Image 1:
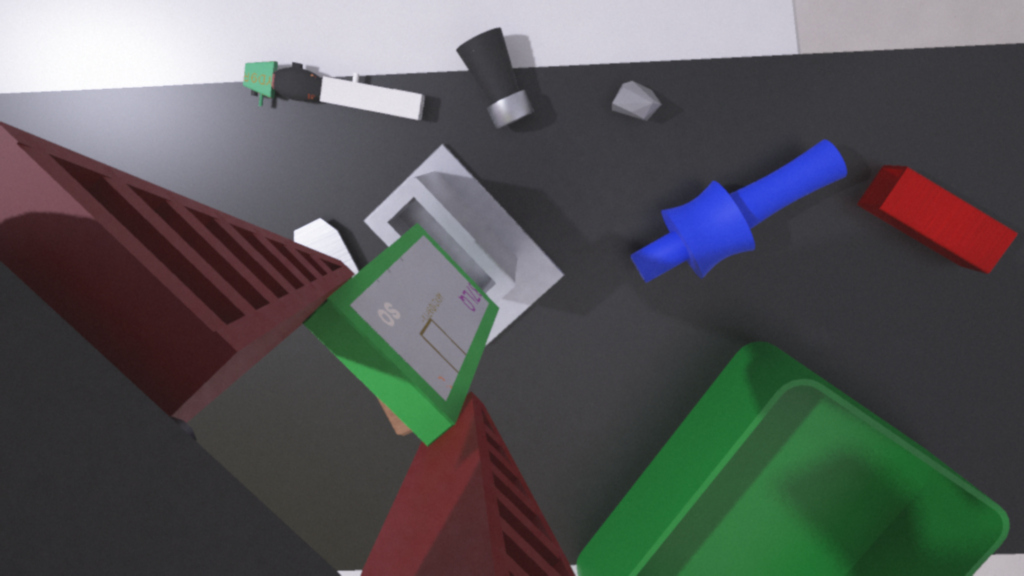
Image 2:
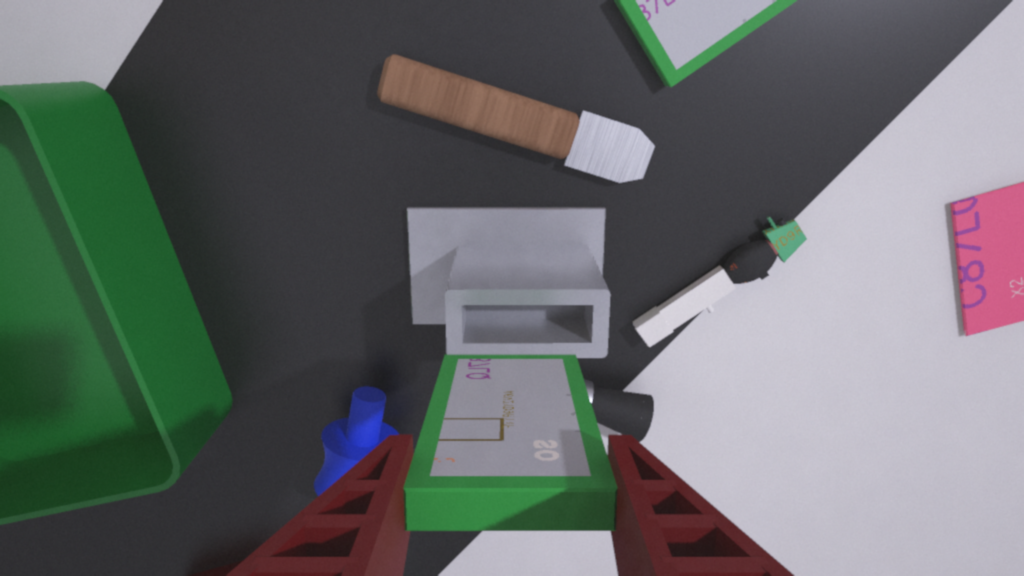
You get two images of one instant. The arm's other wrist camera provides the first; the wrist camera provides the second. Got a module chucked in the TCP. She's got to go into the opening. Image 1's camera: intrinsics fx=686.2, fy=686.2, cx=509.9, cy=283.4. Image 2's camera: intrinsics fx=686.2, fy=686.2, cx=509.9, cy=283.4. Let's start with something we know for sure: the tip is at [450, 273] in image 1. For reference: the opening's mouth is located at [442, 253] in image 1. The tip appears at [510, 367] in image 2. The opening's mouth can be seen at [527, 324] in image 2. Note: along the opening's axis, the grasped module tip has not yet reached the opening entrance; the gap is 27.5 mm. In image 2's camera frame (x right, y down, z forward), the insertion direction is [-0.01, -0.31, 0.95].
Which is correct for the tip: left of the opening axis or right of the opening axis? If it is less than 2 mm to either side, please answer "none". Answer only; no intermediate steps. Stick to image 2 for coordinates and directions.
Left
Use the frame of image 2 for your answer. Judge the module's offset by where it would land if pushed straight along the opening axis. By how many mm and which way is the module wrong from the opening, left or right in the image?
5.9 mm left
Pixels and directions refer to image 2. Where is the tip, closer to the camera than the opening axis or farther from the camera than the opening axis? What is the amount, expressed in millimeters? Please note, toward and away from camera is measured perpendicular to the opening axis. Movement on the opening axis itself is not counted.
2.4 mm farther
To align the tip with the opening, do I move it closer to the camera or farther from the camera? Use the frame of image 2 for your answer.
Closer
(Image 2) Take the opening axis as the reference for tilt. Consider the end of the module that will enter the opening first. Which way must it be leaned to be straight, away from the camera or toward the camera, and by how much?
Toward the camera, 7°
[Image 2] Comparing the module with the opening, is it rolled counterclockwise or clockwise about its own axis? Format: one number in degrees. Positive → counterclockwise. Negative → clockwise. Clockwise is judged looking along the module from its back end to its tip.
0
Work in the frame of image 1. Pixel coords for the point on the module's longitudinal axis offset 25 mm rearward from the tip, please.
[433, 297]
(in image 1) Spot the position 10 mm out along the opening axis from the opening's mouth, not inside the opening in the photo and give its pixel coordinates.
[438, 257]
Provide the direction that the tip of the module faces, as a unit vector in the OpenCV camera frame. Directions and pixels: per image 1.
[0.10, -0.28, 0.95]
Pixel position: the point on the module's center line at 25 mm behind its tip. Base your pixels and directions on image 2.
[510, 398]
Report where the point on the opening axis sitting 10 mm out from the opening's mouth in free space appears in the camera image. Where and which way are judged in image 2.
[528, 336]
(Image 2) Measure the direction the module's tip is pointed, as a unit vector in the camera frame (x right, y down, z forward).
[0.00, -0.20, 0.98]
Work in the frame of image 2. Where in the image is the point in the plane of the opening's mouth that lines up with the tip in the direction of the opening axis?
[509, 332]
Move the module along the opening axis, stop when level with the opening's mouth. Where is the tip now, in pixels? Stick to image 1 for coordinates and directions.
[458, 259]
